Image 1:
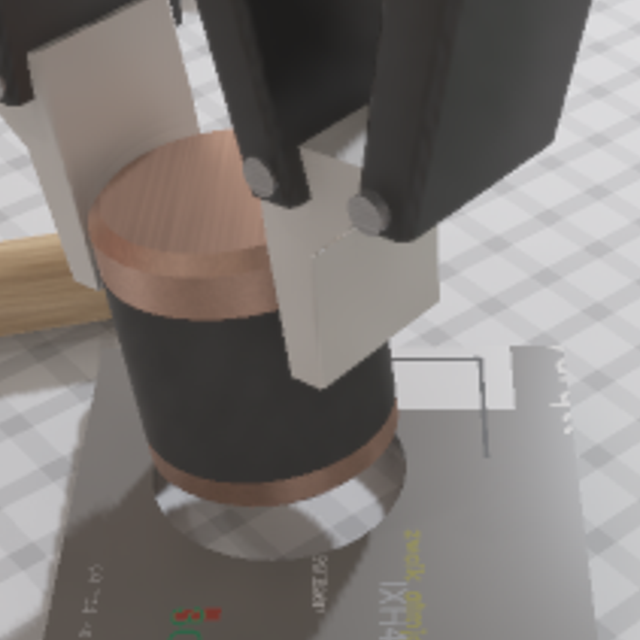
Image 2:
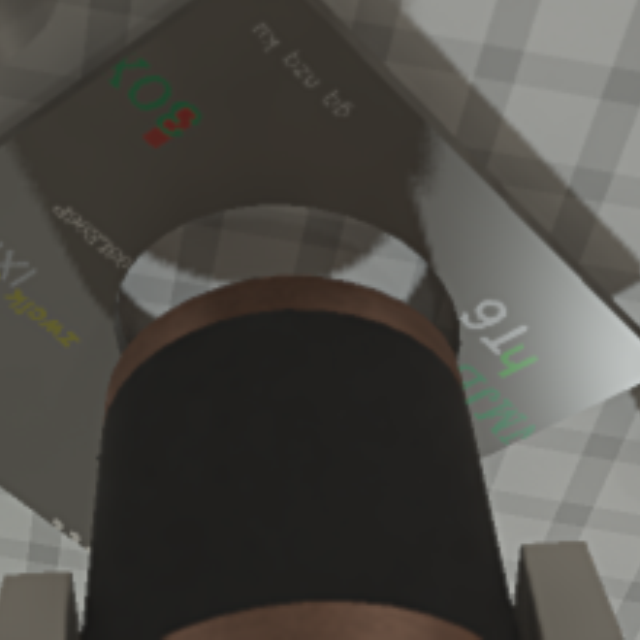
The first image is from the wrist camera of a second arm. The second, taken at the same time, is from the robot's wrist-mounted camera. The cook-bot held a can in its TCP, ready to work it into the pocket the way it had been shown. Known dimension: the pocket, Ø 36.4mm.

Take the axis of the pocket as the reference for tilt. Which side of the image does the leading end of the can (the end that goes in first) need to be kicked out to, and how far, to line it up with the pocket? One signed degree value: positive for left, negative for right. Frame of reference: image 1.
4.5°

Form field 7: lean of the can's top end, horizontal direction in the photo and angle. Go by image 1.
Left, 4.5°

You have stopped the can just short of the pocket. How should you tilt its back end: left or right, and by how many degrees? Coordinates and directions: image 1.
Right, 4.5°

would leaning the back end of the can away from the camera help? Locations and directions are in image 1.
no

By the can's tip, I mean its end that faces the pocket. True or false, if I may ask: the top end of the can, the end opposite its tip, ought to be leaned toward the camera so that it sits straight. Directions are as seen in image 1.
True

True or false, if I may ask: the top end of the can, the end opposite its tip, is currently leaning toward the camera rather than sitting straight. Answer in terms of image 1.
False
